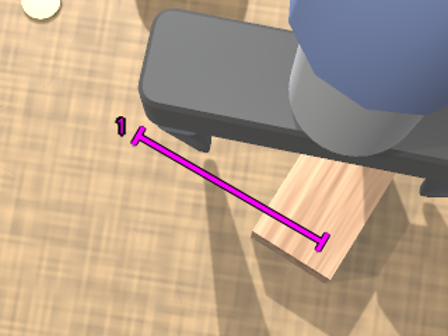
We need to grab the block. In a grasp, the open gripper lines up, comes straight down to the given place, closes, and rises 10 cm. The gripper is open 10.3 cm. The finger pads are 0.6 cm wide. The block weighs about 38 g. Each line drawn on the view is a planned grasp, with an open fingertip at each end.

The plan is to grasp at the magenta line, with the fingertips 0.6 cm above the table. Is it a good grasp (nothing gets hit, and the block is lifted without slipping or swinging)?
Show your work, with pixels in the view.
Open fingertips: [138, 135] and [322, 242]
Way in: a finger hits the block at [325, 242].
Answer: No
